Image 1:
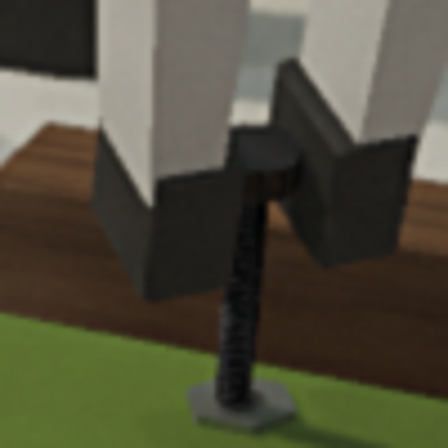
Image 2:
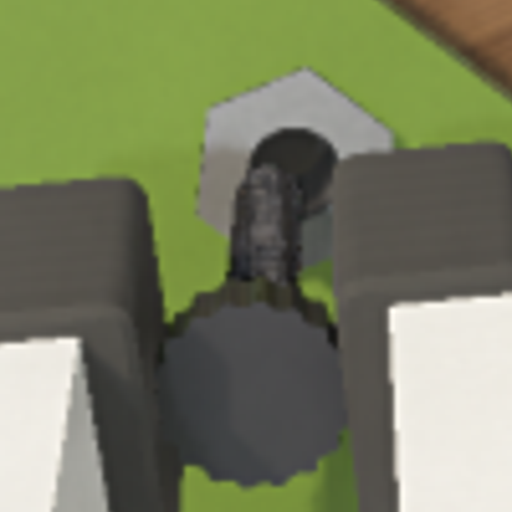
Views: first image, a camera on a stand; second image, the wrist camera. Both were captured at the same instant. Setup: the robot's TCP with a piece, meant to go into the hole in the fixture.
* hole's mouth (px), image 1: (241, 399)
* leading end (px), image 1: (232, 399)
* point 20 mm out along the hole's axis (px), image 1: (255, 225)
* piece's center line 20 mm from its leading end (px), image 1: (247, 240)
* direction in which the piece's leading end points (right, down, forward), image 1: [-0.14, 0.88, 0.46]
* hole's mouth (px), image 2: (294, 174)
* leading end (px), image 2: (269, 197)
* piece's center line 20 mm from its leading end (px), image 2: (260, 316)
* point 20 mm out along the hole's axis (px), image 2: (306, 225)
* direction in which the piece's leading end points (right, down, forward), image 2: [-0.09, -0.37, 0.92]
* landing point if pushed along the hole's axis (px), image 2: (269, 195)
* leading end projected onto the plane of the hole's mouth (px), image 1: (231, 405)
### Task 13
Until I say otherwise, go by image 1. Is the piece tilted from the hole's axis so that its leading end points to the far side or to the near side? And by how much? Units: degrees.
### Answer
10.2° to the far side
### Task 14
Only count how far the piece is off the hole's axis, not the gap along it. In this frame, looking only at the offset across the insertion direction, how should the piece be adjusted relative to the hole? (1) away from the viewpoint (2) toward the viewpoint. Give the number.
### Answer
1
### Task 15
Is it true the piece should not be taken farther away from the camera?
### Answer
No
